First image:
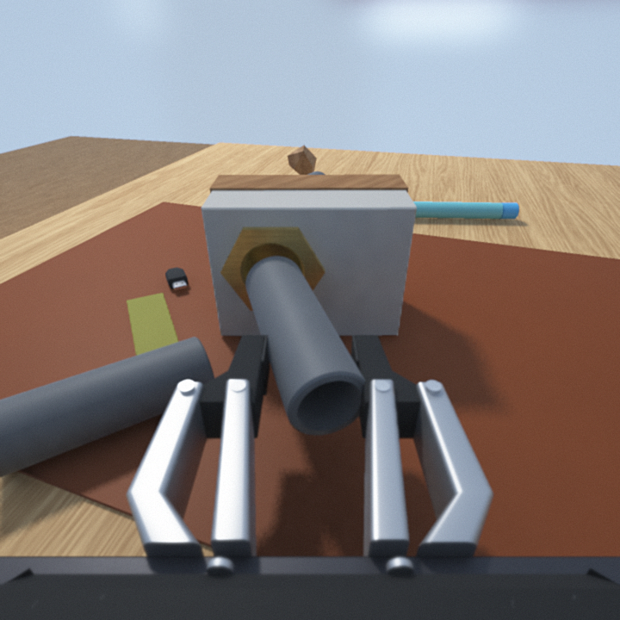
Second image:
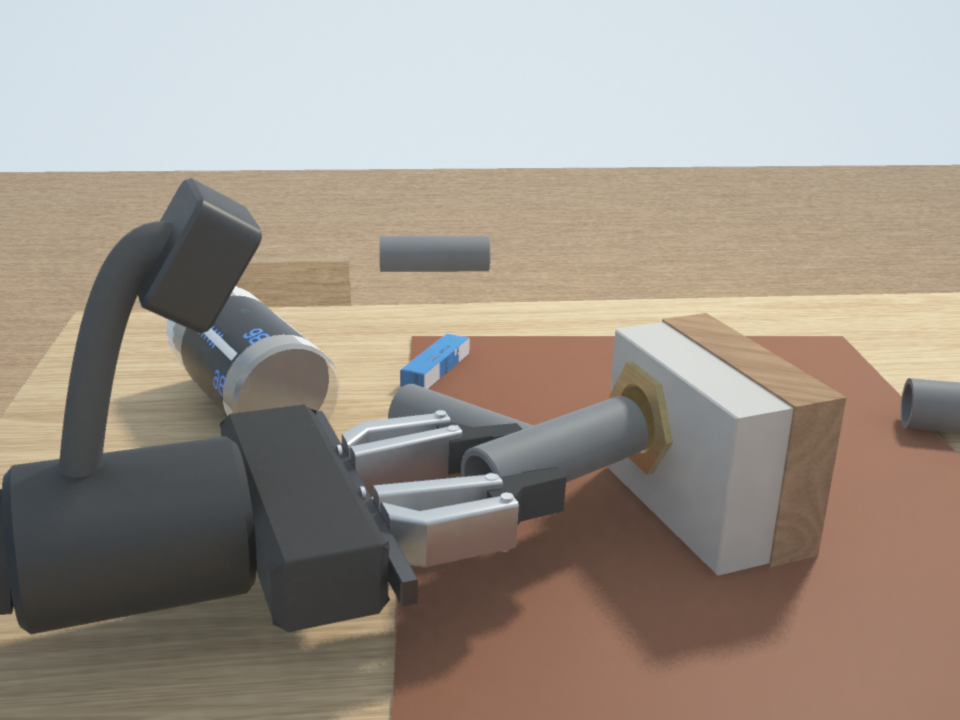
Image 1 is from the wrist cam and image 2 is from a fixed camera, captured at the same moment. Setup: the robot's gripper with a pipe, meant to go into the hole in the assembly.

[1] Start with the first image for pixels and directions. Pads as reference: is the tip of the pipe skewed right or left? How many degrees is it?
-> Left, 16 degrees
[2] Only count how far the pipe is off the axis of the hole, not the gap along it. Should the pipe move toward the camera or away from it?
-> toward
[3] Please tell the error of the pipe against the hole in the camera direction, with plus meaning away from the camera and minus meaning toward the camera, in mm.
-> +1.7 mm
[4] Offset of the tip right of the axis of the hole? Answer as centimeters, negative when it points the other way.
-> 0.14
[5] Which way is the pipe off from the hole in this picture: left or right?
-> right
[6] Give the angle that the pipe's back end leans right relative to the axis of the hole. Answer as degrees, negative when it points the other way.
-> 16
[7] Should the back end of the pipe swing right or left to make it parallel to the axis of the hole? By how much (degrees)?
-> Left, 16 degrees
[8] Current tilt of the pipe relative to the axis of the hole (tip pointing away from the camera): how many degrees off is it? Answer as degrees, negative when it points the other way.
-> 3
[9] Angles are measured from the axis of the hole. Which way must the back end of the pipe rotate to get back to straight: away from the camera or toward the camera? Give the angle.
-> Away from the camera, 3°
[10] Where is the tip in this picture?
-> (274, 282)
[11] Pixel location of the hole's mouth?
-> (272, 272)
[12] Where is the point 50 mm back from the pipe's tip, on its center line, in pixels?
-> (302, 345)
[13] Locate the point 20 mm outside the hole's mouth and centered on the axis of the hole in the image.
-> (269, 294)
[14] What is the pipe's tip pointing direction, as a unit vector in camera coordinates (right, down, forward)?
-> [-0.28, -0.53, 0.80]
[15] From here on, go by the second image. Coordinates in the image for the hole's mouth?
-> (636, 418)
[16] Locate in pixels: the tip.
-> (625, 425)
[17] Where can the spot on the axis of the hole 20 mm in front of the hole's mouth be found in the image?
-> (596, 425)
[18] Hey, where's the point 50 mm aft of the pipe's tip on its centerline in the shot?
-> (540, 457)
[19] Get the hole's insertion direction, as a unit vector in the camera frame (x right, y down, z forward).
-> [0.93, -0.13, 0.34]
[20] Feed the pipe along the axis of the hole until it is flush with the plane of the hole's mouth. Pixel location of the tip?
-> (637, 423)
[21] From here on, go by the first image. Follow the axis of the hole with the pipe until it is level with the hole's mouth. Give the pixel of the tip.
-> (275, 276)
